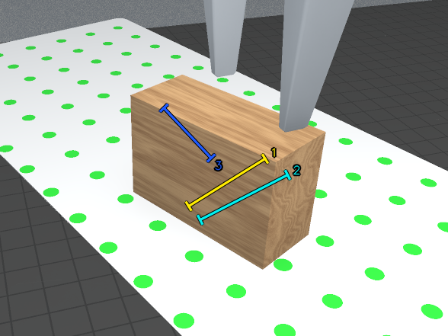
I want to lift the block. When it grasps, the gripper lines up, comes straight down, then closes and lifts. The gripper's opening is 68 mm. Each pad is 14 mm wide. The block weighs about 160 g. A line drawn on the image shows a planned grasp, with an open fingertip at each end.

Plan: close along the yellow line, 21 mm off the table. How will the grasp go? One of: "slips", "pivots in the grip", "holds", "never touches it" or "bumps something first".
holds
